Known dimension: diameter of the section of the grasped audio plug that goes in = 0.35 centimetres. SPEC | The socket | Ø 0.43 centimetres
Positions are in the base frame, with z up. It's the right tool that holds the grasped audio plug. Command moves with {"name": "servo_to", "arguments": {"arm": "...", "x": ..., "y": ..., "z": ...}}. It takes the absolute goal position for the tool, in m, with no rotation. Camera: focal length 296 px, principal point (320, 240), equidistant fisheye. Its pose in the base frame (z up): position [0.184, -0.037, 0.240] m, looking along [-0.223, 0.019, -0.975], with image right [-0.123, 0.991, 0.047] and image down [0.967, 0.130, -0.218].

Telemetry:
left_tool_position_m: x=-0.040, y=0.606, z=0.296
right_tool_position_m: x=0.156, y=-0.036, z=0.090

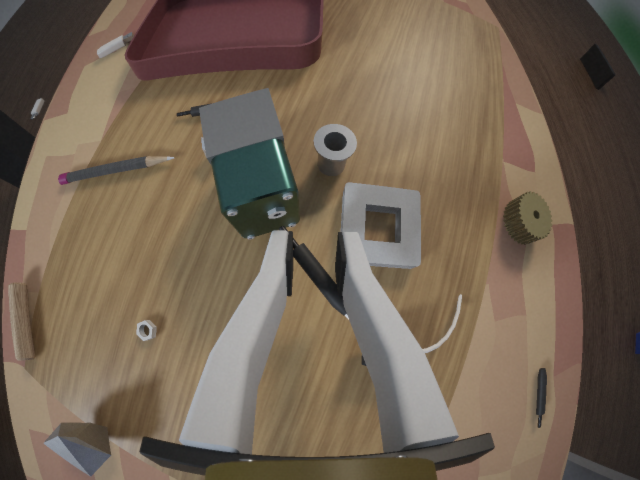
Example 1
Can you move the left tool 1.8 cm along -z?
{"name": "servo_to", "arguments": {"arm": "left", "x": -0.040, "y": 0.606, "z": 0.278}}
